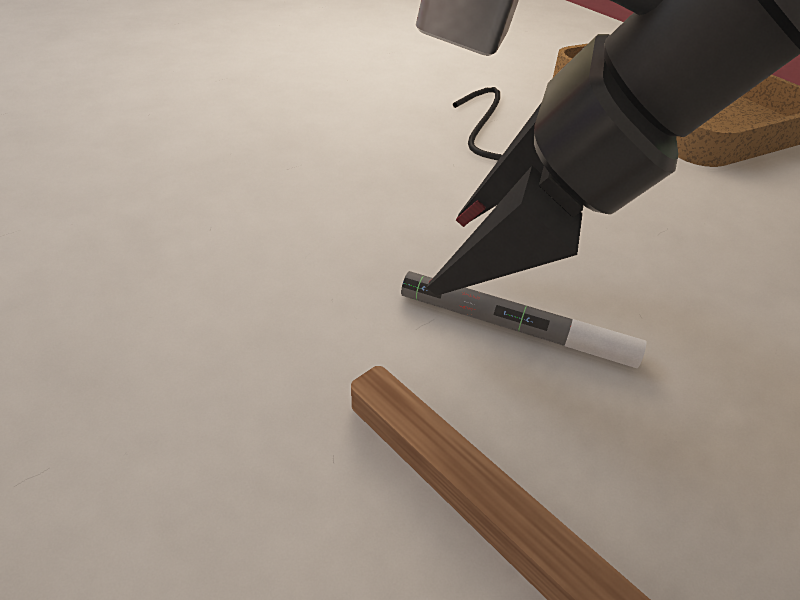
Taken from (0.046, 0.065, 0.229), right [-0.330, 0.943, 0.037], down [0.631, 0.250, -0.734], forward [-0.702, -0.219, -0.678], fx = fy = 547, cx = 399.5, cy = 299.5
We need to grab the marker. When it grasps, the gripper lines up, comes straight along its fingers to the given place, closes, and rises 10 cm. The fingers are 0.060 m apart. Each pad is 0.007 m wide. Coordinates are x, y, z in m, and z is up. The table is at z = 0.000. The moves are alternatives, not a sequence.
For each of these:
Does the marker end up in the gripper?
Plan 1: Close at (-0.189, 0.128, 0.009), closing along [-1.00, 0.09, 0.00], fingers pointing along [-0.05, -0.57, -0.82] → Yes
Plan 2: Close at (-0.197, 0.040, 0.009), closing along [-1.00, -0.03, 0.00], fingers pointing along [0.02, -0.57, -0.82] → Yes
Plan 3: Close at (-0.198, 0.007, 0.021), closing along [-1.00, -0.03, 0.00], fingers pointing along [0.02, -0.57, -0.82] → No
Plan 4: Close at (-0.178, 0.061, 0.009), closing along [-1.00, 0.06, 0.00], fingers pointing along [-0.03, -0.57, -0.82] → Yes
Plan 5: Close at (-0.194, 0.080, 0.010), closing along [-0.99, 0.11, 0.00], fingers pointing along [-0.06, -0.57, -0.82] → Yes
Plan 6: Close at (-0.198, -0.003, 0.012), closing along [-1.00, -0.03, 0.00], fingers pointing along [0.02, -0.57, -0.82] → Yes
